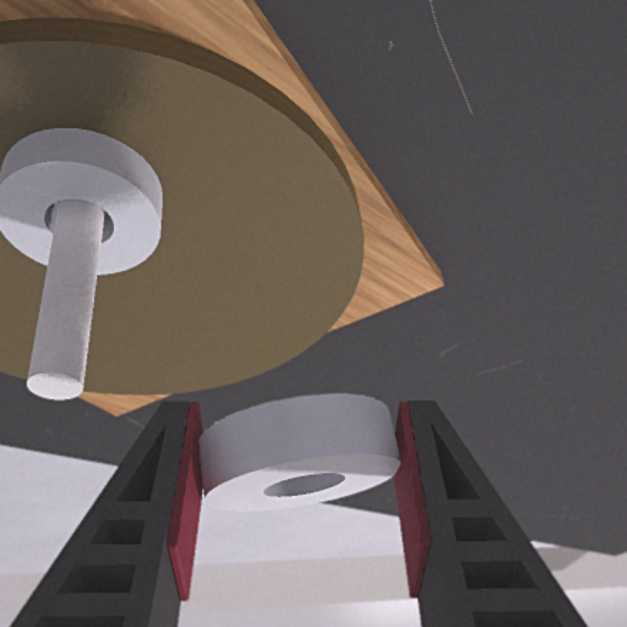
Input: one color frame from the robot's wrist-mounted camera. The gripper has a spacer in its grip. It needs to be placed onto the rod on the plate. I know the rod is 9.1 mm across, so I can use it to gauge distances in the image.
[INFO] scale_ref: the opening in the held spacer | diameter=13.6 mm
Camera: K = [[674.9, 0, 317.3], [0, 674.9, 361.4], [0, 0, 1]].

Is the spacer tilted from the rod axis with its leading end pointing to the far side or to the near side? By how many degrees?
8 degrees to the near side
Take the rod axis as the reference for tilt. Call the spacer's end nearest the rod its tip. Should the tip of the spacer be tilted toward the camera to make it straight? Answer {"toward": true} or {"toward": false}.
{"toward": false}
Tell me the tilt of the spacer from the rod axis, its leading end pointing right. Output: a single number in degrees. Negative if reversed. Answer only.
-7
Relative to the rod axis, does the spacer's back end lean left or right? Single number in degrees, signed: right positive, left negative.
7
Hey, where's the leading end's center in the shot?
(294, 429)
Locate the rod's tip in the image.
(55, 386)
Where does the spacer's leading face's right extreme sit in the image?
(384, 420)
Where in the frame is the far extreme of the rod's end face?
(58, 399)
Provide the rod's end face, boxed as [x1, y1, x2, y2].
[26, 372, 82, 399]
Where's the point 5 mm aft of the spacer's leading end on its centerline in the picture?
(299, 458)
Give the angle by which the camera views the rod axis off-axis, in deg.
60
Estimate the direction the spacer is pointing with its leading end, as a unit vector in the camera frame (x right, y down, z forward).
[-0.18, -0.90, 0.39]
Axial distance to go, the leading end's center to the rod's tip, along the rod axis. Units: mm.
11.1 mm
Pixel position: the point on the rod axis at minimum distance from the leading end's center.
(46, 444)
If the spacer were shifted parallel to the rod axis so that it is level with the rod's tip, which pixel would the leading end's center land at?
(290, 373)
